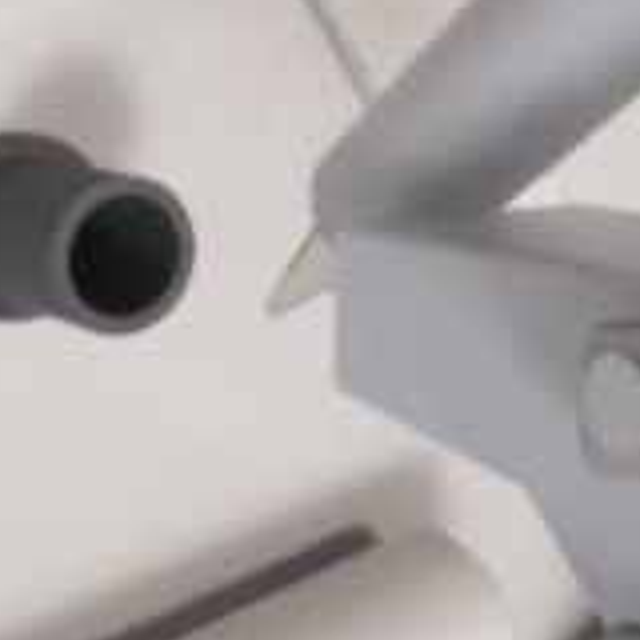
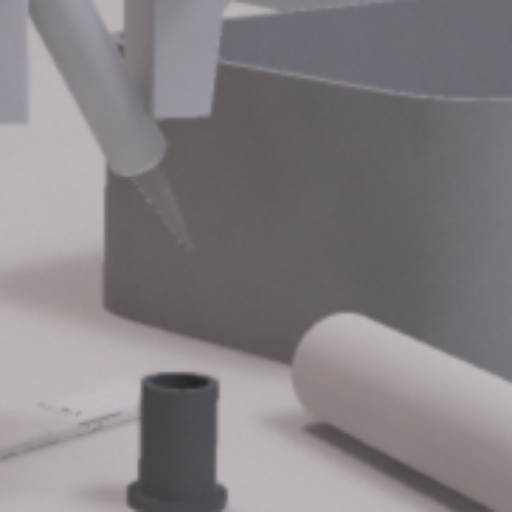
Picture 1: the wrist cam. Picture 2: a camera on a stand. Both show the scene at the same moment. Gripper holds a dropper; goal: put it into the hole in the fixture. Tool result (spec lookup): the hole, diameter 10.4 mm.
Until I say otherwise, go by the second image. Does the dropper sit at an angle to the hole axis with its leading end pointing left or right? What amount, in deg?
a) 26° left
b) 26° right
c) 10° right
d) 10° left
b

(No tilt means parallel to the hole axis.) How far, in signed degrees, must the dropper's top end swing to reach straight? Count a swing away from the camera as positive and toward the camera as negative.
+17°

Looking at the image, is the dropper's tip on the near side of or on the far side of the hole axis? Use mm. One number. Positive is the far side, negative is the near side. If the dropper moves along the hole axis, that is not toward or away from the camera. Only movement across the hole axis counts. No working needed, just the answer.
-0.1
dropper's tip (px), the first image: (271, 310)
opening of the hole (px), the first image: (124, 256)
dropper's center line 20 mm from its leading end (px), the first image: (385, 203)
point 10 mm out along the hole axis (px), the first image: (185, 272)
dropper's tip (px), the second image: (188, 250)
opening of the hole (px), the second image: (179, 381)
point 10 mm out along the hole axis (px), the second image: (181, 325)
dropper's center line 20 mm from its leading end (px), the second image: (138, 154)
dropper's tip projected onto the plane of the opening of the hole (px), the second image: (185, 381)
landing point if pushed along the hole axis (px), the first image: (121, 266)

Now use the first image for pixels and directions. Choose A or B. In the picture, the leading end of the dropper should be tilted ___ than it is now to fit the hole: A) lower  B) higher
B

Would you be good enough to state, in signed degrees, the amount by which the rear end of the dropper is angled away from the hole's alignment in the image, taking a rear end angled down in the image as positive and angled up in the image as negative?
-25°
